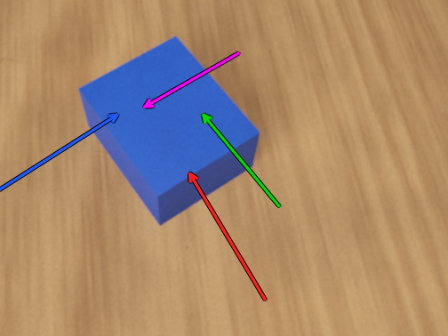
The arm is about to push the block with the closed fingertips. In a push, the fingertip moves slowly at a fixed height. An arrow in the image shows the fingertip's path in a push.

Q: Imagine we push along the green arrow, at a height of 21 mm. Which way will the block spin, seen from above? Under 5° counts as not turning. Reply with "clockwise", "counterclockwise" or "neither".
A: counterclockwise
